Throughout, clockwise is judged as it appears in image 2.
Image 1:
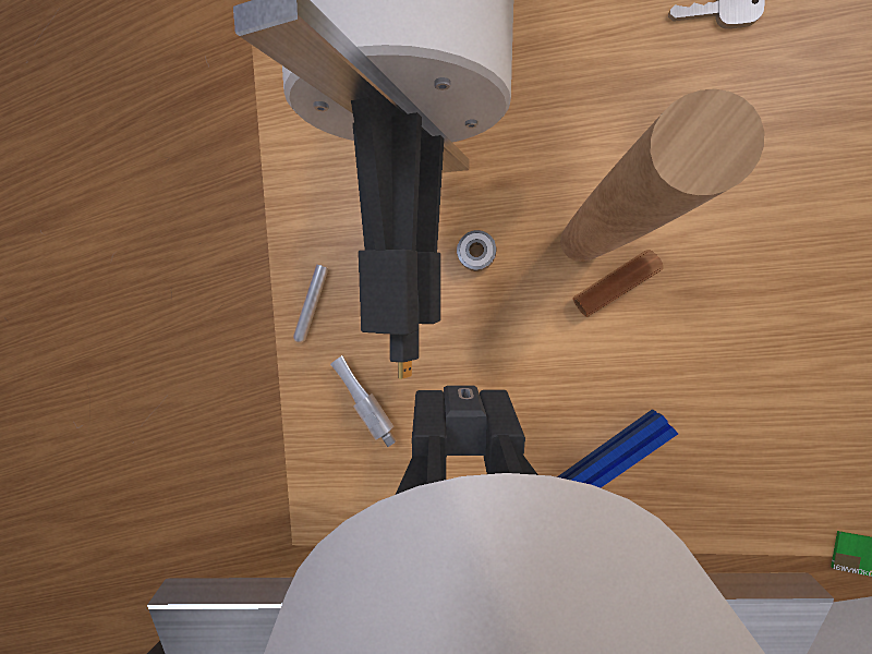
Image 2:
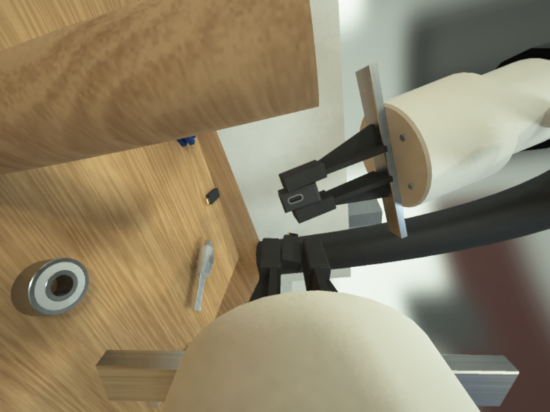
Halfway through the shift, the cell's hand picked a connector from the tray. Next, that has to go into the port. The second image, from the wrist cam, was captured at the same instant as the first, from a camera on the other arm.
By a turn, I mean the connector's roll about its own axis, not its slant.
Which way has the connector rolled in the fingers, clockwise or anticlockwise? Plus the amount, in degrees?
8° clockwise
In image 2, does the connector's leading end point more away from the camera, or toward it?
Away
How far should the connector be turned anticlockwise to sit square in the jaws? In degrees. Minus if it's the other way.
8
